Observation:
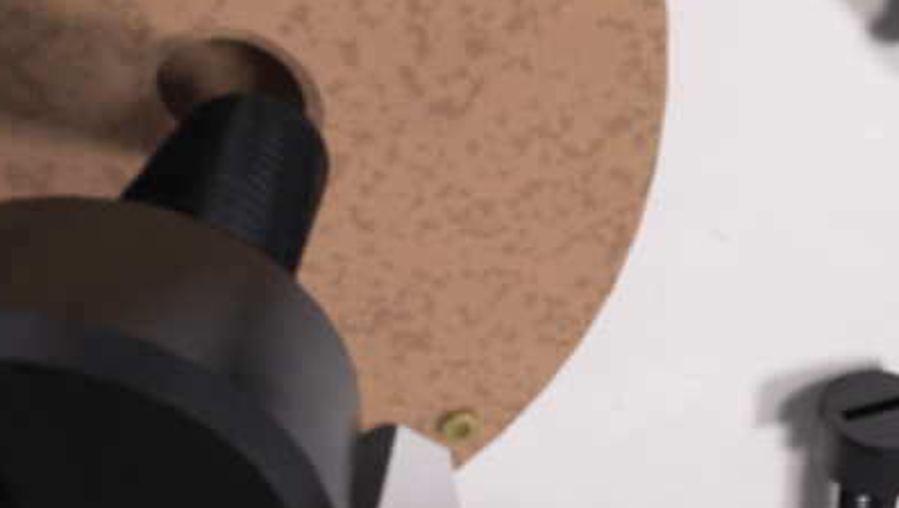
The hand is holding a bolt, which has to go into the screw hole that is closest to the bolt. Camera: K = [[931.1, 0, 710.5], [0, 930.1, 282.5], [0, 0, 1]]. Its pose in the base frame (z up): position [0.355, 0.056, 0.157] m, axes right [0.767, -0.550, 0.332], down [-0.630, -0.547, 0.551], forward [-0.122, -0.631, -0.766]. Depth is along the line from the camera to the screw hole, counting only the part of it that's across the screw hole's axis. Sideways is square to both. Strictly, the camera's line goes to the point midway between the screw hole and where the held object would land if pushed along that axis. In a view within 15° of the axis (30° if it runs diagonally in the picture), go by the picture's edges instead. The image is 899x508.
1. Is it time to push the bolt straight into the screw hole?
Not yet. Swing the bolt's back end 8° to the right and 5° away from the viewer, pivoting on its tip. Move the bolt 3 mm to the left. Then slide it straight in.
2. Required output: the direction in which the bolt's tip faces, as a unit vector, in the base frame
[0.00, -0.17, -0.99]
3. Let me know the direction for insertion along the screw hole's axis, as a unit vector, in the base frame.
[0.00, 0.00, -1.00]
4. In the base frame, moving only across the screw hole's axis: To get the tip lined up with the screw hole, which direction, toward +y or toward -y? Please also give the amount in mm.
2 mm +y
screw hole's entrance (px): (229, 112)
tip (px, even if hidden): (255, 159)
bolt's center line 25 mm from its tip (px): (201, 255)
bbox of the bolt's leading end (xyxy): [181, 94, 325, 219]
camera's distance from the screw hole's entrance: 12.6 cm
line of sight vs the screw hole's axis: 24°
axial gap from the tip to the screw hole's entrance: 12 mm
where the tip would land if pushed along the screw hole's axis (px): (259, 114)
